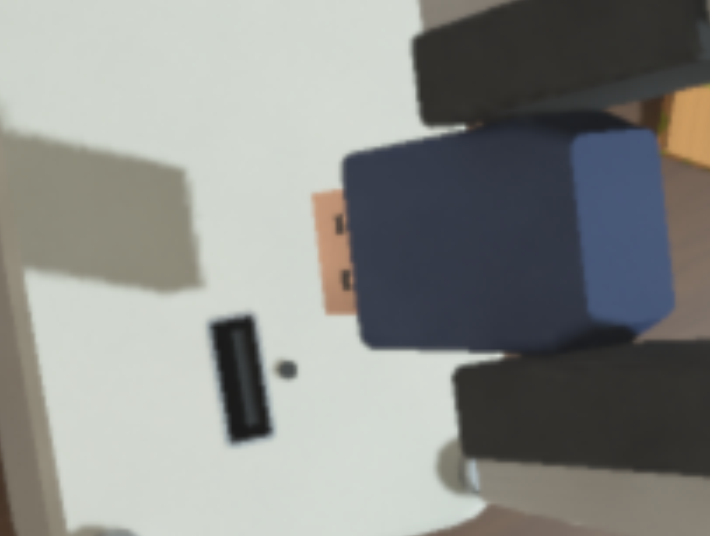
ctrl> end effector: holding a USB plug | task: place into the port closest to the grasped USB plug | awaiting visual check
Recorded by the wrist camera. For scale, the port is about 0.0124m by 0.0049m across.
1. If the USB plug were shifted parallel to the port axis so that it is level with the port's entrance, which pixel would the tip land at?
(301,256)
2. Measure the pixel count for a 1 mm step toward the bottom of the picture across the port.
10.0
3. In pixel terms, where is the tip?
(337,252)
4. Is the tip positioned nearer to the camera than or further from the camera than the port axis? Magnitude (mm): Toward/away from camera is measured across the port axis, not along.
7 mm further
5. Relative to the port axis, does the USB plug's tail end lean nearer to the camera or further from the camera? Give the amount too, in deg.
2° nearer
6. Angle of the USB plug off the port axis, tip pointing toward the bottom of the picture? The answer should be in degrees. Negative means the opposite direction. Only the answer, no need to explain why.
-1
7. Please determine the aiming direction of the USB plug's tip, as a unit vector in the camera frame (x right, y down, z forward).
[-0.42, 0.01, 0.91]
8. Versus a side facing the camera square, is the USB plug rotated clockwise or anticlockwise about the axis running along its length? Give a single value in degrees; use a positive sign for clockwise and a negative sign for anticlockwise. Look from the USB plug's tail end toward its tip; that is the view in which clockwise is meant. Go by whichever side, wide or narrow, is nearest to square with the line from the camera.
-2
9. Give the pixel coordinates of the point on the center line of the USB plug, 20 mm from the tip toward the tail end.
(437,243)
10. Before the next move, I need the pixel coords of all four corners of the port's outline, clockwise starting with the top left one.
(209,322), (253,314), (273,435), (229,445)
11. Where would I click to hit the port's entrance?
(241,379)
